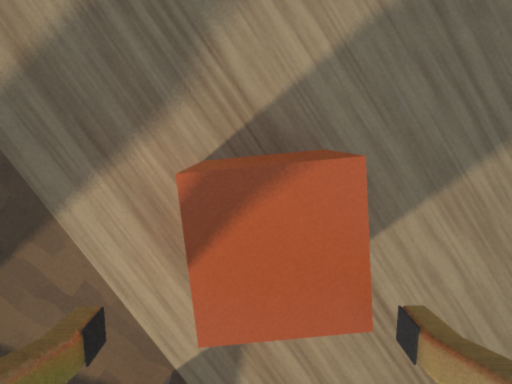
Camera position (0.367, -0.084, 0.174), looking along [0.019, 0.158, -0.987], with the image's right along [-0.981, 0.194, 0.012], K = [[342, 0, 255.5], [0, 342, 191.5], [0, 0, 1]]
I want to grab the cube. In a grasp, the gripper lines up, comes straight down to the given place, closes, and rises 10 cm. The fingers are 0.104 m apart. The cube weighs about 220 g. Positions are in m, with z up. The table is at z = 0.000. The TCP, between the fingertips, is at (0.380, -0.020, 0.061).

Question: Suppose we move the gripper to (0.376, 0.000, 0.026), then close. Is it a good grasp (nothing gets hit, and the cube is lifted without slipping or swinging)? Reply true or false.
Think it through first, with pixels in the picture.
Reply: Open fingertips: (156, 321) and (378, 320)
Their height above the table: 0.026 m
Way in: clear.
Between the pads: nothing. They close 0.004 m to the side of it.
Answer: false

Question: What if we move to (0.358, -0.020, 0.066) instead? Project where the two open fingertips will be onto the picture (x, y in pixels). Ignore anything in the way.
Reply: (161, 320) and (465, 318)
